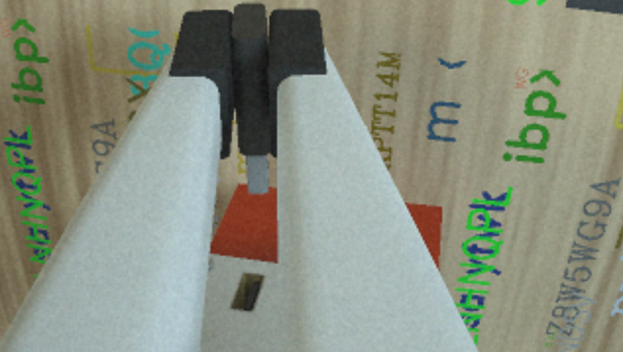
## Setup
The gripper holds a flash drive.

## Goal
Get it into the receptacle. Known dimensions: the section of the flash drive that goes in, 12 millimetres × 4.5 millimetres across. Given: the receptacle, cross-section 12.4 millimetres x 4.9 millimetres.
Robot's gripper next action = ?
Tilt the flash drive's tail end 2 degrees right and 6 degrees away from the camera, pivoting on its leading end. Roll it 12 degrees clockwise, as seen from its tail end. Move the flash drive 3.2 mm left and 12.4 mm toward the camera. Then push it straight in.
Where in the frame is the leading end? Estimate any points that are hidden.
[258, 176]
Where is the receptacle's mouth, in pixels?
[248, 291]
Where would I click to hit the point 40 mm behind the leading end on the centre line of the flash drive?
[248, 20]
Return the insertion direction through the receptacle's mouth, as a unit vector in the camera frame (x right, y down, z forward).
[0.00, 0.88, 0.48]
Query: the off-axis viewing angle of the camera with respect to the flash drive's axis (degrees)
50 degrees
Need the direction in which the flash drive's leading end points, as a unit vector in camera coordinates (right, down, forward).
[0.03, 0.82, 0.57]
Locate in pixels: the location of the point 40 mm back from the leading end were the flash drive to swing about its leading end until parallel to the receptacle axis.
[256, 11]
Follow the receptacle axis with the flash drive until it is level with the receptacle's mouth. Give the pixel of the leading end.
[260, 256]
